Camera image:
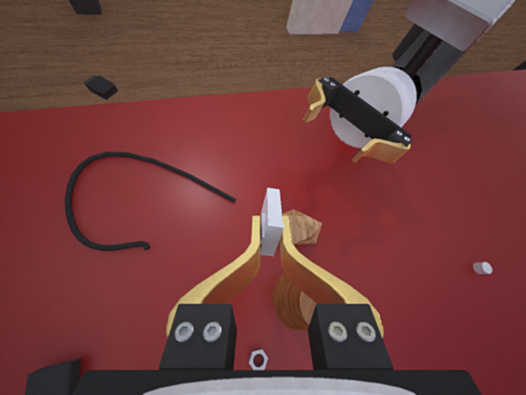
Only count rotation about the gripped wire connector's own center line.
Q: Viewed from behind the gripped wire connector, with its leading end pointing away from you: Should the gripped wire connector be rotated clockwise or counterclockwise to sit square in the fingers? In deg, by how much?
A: counterclockwise, 11°
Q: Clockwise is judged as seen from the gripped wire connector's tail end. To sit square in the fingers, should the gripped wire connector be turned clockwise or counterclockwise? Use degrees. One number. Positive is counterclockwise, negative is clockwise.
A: 11
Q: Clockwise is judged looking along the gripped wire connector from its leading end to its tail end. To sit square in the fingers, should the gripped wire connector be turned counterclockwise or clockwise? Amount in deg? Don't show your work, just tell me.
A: clockwise, 11°
